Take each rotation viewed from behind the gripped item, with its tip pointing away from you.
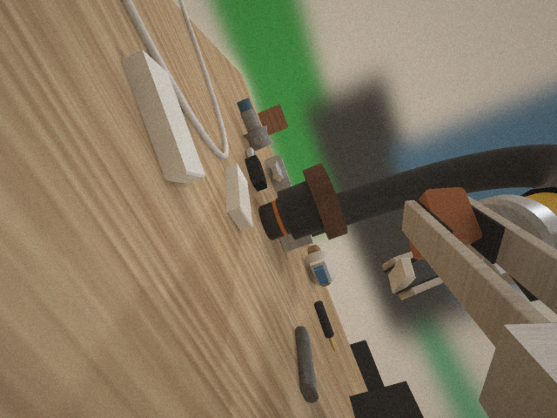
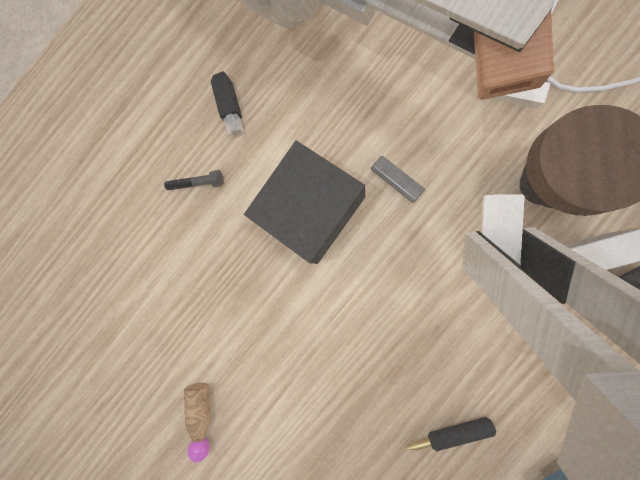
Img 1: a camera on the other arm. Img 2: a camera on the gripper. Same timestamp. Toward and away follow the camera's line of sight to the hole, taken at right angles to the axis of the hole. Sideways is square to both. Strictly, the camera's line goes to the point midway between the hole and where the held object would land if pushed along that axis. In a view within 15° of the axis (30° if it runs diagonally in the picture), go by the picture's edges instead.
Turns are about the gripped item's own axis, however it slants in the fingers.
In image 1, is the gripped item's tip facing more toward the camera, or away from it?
Toward

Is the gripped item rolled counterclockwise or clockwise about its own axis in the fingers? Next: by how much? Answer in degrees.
Counterclockwise, 19.4°
